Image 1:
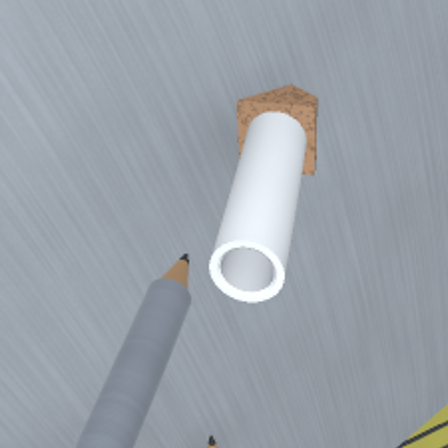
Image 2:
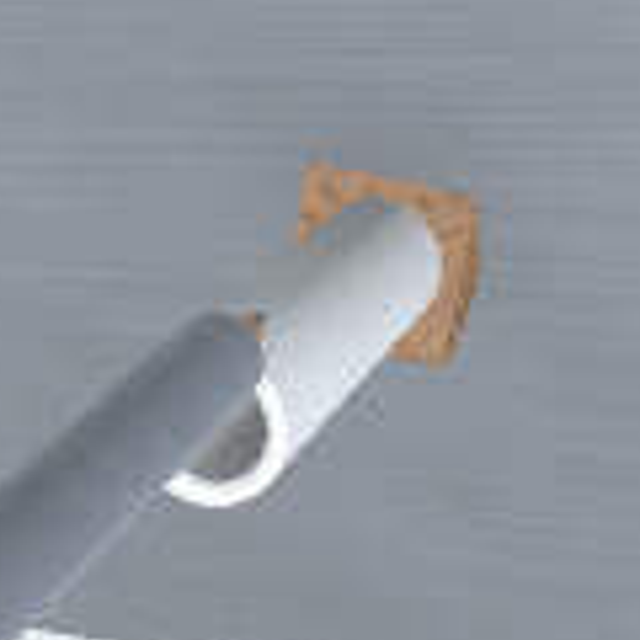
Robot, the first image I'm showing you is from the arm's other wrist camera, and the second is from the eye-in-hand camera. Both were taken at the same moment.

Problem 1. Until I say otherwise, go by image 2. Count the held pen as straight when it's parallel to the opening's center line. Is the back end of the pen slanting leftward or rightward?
It slants rightward.
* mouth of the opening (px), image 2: (208, 428)
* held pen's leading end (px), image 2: (260, 318)
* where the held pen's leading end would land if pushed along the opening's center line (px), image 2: (264, 315)
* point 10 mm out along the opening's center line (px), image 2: (169, 467)
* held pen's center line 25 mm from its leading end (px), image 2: (169, 405)
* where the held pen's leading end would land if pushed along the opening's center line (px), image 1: (187, 251)
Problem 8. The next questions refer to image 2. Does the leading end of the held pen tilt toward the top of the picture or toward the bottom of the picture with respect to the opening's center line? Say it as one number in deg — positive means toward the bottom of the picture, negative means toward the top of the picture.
2
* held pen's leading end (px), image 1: (186, 255)
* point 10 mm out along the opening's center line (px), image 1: (238, 305)
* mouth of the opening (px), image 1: (246, 272)
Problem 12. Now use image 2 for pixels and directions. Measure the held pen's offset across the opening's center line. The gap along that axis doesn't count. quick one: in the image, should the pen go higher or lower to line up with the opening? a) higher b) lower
b
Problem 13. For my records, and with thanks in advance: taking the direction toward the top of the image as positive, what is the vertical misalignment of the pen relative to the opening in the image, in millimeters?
+10.4 mm
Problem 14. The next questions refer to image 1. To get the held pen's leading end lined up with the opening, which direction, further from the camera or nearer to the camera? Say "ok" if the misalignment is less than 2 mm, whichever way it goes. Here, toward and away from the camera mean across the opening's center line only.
ok
